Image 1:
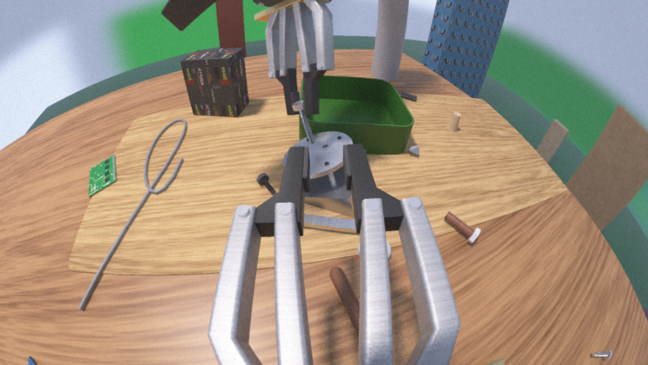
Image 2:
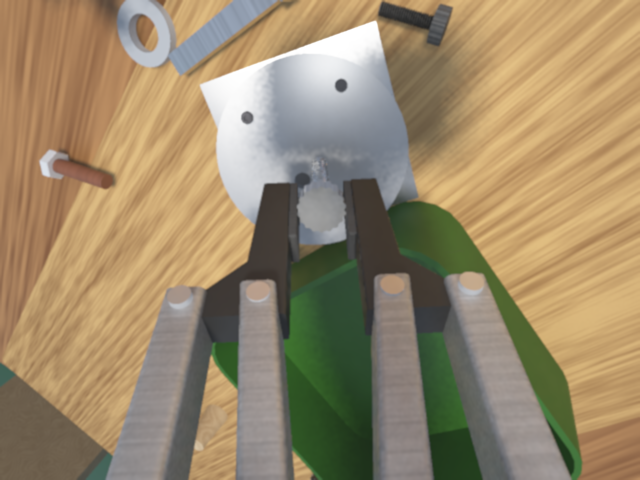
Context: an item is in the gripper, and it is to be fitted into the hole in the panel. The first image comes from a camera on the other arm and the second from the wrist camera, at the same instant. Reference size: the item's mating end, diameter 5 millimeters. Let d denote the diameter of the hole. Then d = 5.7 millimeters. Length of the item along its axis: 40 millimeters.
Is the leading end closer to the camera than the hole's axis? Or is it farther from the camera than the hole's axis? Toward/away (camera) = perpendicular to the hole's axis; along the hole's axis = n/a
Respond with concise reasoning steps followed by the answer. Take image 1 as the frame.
Image 1: leading end at (312, 143), hole at (325, 146)
Image 2: leading end at (319, 163), hole at (302, 180)
Let g be the gap along the axis, d the offset away from image 1's camera, and s the offset to the right in image 1
s ≈ -9.8 mm
In image 1 it looks 6.0 mm out along the axis: 0.86 g + 0.51 d + 0.01 s = 6.0
In image 2 it looks 4.2 mm across the axis (right is positive): 0.87 d - 0.49 s = 4.2
Solving: g = 7.5 mm, d = -0.7 mm
Final answer: Closer

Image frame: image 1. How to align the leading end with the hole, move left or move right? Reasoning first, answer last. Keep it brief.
Leading end at (312, 143), hole at (325, 146)
Gap along the axis ≈ 7.6 mm
Pushed straight in, it lands at (315, 150)
Its miss has a component of 10.8 px left
Scale that way ≈ 1.1 px/mm
Offset = 10.8 / 1.1 = 9.8 mm
Final answer: Right

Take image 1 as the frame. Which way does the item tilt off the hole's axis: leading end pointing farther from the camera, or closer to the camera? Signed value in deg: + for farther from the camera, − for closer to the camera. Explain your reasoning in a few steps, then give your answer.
If it were straight, the item would be seen about 61° from end-on
It's seen about 64° from end-on
Its back end leans 64 - 61 = 3° farther from the camera, so its leading end points closer to the camera
Final answer: -3

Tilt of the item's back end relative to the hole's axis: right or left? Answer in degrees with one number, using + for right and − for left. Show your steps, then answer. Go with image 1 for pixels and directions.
Leading end at (312, 143)
30 mm back along its center line: (302, 113)
If it were straight, that would be at (302, 114)
The difference has a component of 0.5 px right
At about 1.2 px/mm, that's 0.5 / 1.2 = 0.4 mm
Its back end leans asin(0.4 / 30) = 1° that way, so its leading end points left
Final answer: +1

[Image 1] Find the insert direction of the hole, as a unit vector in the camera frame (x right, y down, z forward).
[0.27, 0.74, 0.62]

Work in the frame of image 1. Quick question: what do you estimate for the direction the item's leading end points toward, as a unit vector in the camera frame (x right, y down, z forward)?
[0.26, 0.78, 0.57]

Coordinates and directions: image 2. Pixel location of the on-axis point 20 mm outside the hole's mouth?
(298, 198)

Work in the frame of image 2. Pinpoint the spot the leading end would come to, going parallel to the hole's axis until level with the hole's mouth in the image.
(319, 158)
